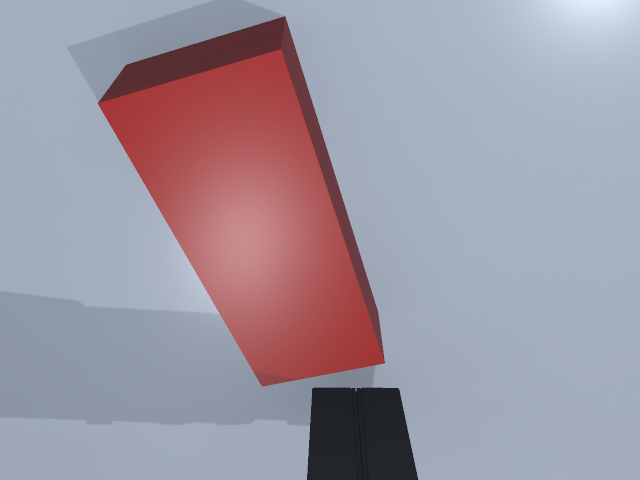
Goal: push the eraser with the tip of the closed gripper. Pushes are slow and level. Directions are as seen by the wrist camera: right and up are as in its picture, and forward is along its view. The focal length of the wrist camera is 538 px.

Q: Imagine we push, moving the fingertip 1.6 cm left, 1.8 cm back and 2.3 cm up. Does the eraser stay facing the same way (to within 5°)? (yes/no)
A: no
